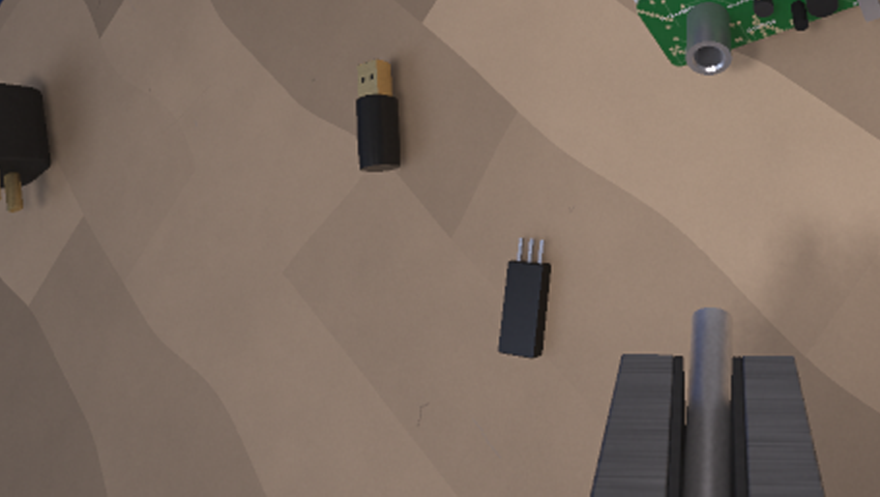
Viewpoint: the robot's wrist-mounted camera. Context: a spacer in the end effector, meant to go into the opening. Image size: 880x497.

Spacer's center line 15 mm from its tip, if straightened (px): (713, 415)
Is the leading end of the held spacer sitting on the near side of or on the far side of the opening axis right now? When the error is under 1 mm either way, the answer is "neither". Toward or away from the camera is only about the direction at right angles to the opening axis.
Near side
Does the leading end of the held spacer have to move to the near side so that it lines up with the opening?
No
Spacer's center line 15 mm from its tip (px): (709, 414)
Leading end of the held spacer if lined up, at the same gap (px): (712, 327)
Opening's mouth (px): (708, 58)
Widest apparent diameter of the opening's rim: 29 px
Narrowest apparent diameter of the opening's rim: 21 px
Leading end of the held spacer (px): (711, 318)
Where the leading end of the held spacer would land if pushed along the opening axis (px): (708, 48)
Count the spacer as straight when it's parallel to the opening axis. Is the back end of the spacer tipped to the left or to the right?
left
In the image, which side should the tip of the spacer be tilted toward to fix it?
Left
